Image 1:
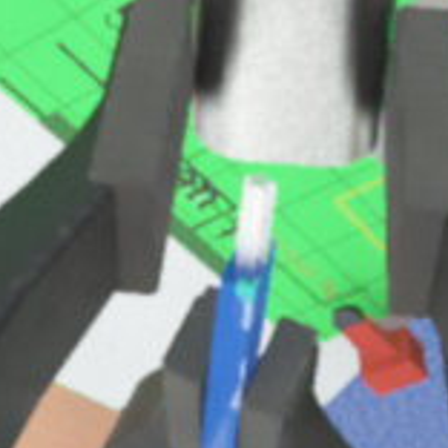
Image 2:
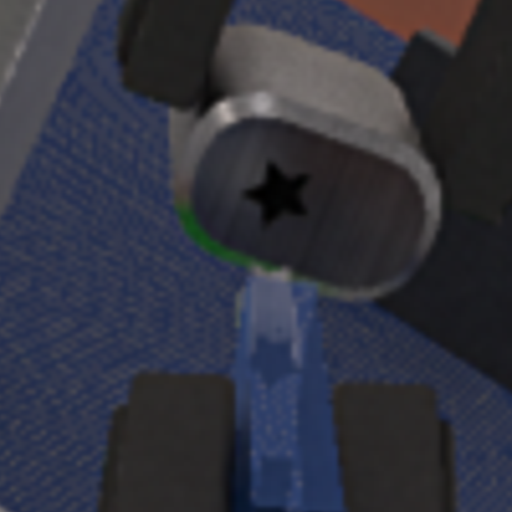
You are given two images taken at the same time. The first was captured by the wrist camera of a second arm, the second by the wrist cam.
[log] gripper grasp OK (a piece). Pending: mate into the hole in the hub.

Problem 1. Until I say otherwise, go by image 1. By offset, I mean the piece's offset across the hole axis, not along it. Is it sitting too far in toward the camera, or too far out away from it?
Too far out away from it
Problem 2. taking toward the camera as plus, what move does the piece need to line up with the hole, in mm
+4.0 mm
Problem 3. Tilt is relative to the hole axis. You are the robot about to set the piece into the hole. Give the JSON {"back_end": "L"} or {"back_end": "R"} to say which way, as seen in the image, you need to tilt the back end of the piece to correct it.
{"back_end": "R"}
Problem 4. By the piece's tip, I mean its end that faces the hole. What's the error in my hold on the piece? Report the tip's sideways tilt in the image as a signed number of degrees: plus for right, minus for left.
3°
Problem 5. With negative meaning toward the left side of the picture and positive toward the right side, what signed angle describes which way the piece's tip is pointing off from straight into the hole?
+3°
